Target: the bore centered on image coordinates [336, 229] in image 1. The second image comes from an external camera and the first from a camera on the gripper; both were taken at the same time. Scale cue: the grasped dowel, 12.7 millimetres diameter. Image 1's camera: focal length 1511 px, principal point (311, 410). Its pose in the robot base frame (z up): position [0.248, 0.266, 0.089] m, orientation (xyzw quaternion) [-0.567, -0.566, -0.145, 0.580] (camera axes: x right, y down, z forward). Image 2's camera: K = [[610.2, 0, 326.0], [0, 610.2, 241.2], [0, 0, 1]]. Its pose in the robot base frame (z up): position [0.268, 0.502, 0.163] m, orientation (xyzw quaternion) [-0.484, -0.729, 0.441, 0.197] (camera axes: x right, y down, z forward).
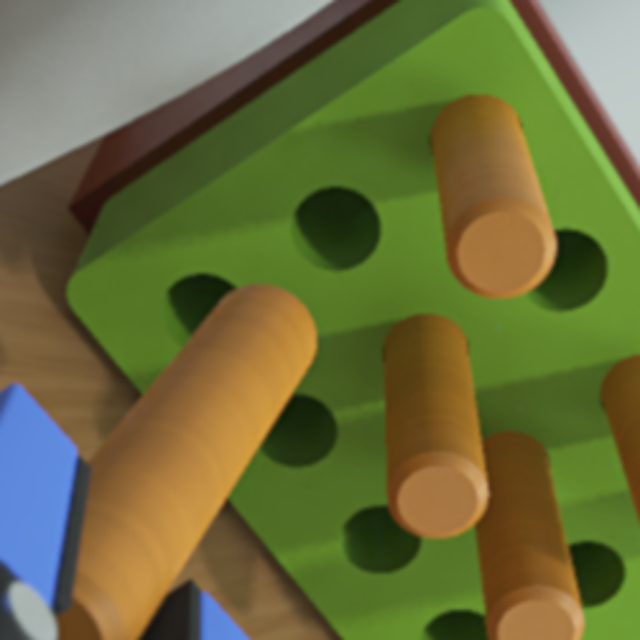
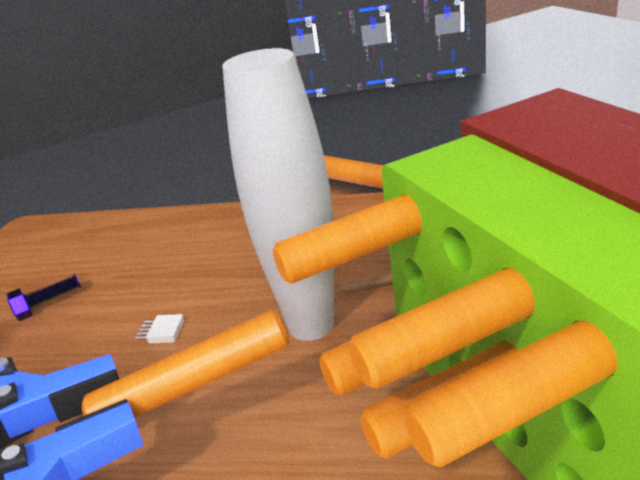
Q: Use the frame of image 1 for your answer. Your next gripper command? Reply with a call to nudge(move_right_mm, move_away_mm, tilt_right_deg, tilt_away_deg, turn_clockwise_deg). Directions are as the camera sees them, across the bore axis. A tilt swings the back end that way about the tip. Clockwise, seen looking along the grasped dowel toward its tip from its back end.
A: nudge(7.7, 3.2, 13, 0, 0)
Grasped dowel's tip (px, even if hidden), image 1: (267, 330)
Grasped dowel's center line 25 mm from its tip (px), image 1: (201, 421)
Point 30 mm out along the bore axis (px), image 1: (332, 312)
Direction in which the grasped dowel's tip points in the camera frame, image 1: [0.25, -0.42, 0.87]
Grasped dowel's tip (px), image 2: (283, 326)
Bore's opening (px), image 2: (414, 277)
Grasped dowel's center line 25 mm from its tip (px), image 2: (210, 359)
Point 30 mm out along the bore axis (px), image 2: (333, 311)
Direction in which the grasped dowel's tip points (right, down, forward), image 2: [0.91, -0.41, 0.09]
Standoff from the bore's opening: 44.6 mm
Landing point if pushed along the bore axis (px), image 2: (403, 276)
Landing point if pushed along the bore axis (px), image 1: (285, 203)
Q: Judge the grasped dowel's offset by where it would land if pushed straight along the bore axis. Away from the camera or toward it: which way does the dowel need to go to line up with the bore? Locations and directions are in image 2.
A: toward
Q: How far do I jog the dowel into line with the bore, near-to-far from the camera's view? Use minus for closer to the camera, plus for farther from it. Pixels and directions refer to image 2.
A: -8.1 mm
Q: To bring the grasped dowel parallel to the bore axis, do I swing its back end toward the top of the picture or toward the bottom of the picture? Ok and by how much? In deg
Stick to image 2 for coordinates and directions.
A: 1.9 deg up
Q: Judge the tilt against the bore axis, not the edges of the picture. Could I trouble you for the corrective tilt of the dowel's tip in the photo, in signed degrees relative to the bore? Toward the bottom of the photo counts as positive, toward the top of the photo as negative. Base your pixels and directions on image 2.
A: +1.9°
